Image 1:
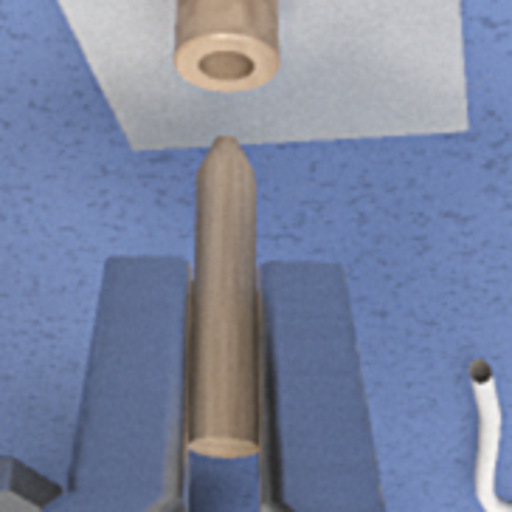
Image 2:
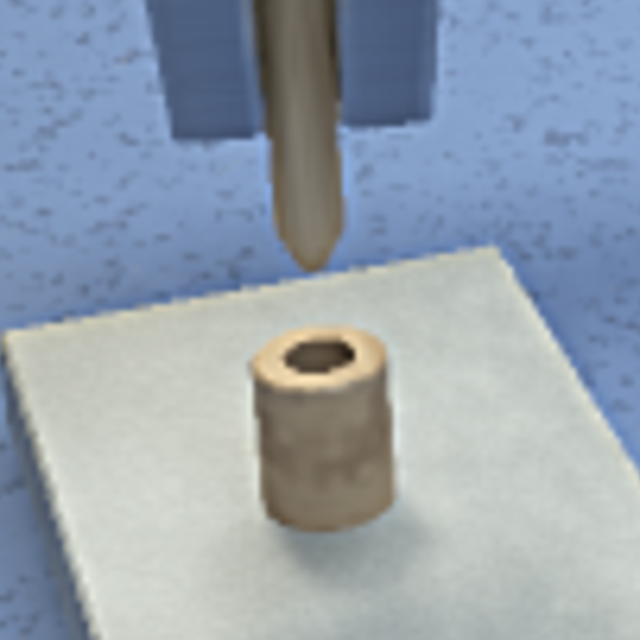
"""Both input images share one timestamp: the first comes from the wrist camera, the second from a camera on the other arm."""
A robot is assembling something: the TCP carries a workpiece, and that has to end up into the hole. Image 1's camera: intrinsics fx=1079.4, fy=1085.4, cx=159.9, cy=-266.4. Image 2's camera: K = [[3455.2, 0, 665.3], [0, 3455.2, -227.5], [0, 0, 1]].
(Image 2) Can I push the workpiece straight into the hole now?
Yes. It's lined up and straight, so push it straight in.
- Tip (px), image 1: (225, 140)
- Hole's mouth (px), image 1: (226, 66)
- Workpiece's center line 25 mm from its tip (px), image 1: (223, 389)
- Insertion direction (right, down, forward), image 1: [0.05, -0.68, 0.73]
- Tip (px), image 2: (312, 265)
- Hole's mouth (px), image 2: (319, 356)
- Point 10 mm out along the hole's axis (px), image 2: (312, 259)
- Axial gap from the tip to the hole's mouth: 9 mm
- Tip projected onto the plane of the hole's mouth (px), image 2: (319, 355)
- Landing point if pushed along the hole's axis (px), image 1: (226, 65)

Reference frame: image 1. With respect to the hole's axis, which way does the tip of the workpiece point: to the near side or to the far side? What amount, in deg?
0°
